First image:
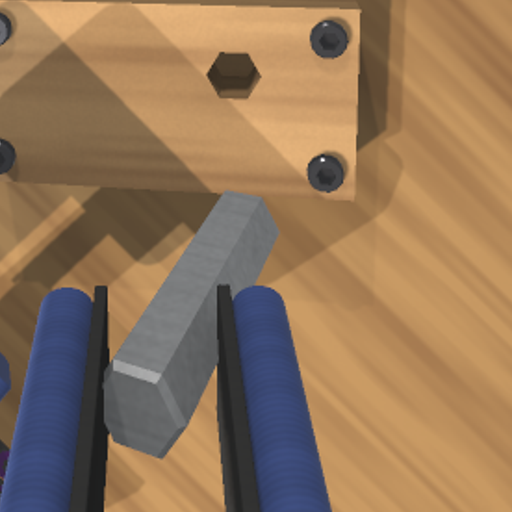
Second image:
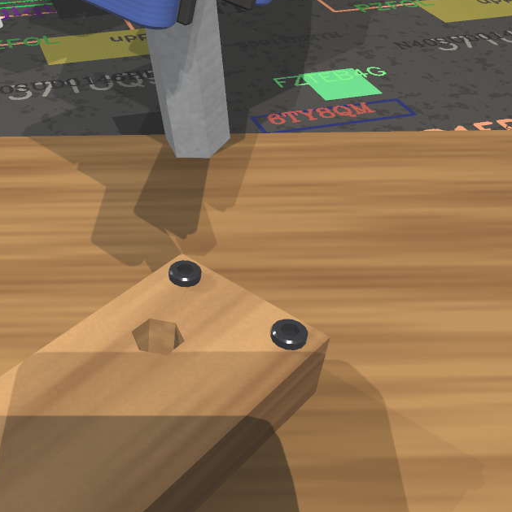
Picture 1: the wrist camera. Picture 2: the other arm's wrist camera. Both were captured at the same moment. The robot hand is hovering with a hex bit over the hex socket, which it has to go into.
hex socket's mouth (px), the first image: (233, 75)
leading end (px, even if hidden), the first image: (244, 221)
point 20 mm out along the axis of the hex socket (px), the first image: (231, 121)
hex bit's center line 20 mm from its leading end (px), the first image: (189, 317)
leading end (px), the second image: (198, 140)
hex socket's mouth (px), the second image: (157, 336)
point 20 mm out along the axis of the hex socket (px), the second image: (162, 252)
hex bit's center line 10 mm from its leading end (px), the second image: (190, 86)
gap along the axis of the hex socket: 42.1 mm
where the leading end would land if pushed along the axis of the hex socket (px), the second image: (181, 340)
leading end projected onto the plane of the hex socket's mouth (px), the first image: (246, 96)
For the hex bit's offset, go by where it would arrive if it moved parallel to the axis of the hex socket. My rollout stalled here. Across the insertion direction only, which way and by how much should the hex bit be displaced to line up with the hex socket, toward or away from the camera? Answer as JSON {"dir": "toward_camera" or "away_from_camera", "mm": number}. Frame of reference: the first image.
{"dir": "toward_camera", "mm": 3.9}
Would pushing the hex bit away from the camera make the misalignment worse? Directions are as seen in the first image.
Yes
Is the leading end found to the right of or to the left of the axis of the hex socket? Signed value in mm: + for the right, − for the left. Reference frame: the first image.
2.4
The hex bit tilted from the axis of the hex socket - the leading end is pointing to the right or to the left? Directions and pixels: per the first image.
right
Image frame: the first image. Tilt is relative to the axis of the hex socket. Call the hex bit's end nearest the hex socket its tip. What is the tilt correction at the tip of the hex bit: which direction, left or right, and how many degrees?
Left, 16°
